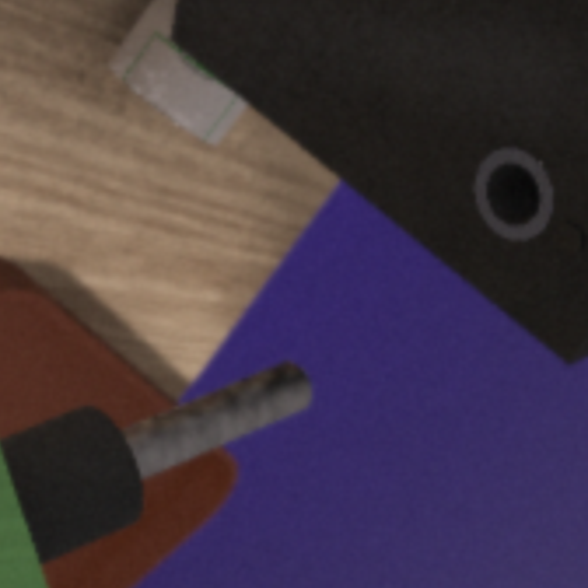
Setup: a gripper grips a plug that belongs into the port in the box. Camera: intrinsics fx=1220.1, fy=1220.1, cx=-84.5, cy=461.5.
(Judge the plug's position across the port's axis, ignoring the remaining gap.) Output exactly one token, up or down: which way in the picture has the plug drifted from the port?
down

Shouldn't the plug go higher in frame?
Yes

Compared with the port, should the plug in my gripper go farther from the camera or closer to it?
It should go closer to the camera.

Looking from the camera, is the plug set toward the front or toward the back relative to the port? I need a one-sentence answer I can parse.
It is set toward the back.

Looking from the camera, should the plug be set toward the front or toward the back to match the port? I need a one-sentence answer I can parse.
It should be set toward the front.
